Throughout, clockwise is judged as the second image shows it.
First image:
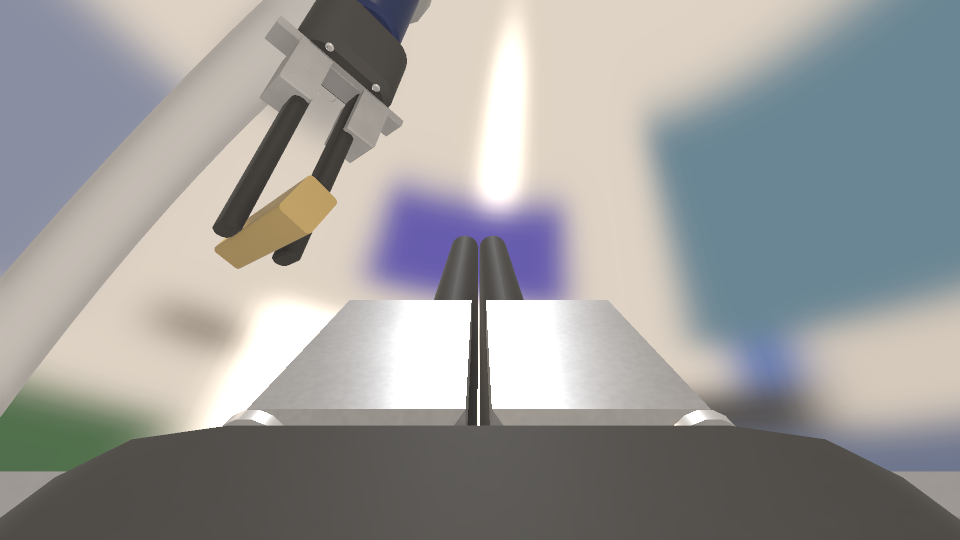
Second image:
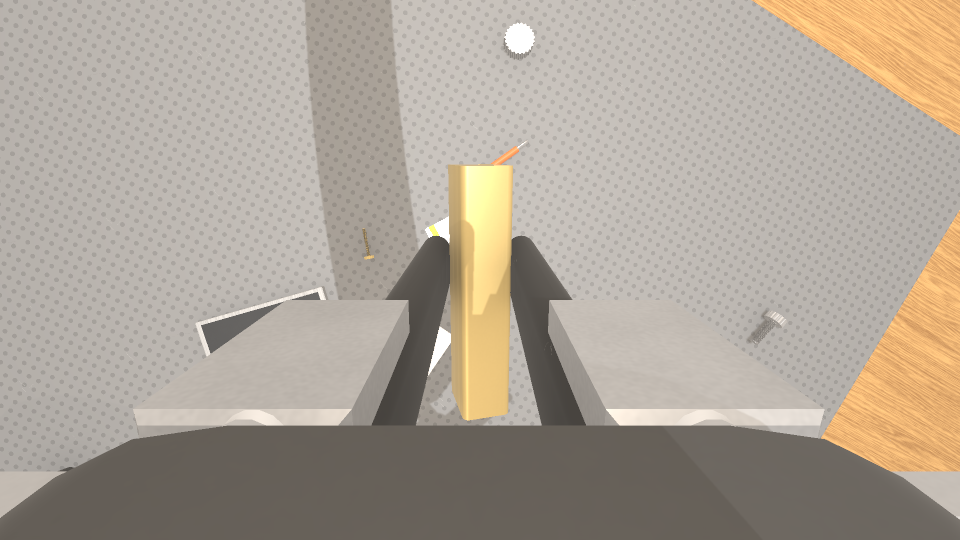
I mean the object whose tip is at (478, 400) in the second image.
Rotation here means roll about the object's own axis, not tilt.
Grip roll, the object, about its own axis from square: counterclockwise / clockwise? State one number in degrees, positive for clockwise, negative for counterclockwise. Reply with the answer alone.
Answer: -15
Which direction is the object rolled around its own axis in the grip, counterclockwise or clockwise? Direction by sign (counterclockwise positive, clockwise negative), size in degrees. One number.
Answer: +15
